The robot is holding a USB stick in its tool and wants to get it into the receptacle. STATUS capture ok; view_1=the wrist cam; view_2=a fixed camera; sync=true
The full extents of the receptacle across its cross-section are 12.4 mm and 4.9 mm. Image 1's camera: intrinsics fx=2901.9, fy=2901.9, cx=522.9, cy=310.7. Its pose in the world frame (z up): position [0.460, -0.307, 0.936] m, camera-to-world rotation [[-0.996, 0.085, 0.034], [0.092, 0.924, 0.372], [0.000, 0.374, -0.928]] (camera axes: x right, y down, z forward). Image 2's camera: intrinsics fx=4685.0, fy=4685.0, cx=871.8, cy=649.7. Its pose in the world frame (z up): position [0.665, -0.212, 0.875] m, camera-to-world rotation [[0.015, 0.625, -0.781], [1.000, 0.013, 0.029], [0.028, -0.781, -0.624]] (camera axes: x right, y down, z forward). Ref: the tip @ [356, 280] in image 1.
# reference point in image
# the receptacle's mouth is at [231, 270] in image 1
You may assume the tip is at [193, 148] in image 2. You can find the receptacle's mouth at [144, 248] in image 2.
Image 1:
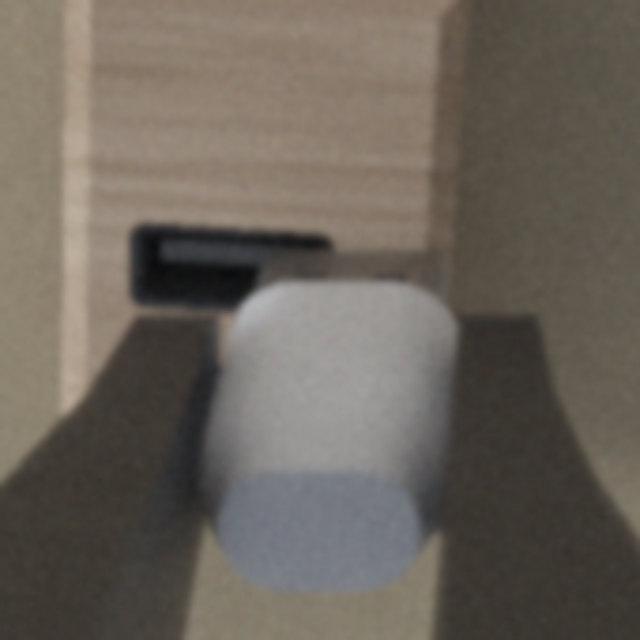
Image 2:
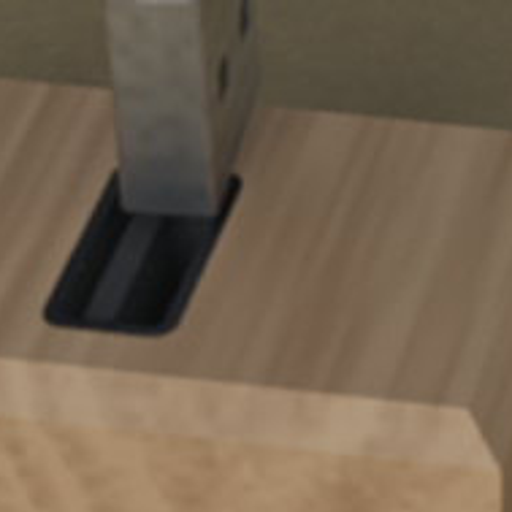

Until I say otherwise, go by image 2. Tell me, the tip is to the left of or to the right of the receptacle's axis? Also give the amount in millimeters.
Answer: right, 3 mm
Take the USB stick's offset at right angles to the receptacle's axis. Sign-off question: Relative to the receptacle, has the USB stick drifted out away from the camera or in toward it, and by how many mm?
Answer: Out away from the camera, 8 mm
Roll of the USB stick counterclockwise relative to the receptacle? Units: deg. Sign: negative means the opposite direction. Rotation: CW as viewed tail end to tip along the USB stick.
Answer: 4
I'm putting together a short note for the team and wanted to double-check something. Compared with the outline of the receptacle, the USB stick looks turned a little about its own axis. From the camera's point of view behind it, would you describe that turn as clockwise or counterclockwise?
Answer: Counterclockwise
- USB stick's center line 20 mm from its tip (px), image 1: [338, 400]
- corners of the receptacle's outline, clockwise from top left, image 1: [139, 230], [325, 242], [322, 310], [137, 298]
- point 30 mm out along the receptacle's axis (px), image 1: [182, 458]
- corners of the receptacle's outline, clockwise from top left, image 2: [128, 170], [230, 180], [161, 329], [54, 318]
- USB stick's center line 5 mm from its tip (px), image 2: [186, 57]
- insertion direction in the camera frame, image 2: [-0.03, 0.78, 0.62]
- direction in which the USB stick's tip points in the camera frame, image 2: [-0.03, 0.78, 0.62]
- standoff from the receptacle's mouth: 0 mm
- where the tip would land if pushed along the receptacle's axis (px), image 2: [193, 150]
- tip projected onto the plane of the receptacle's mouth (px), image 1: [356, 279]
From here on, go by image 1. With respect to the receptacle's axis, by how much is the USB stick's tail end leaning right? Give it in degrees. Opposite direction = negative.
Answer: 0
